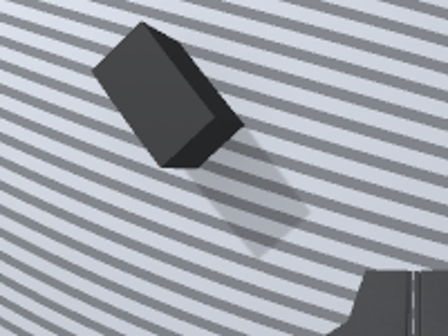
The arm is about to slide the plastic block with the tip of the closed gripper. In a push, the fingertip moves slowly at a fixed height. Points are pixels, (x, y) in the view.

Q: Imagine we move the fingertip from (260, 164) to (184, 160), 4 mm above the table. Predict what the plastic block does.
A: It slides, and turns clockwise by about 30° (seen from above).
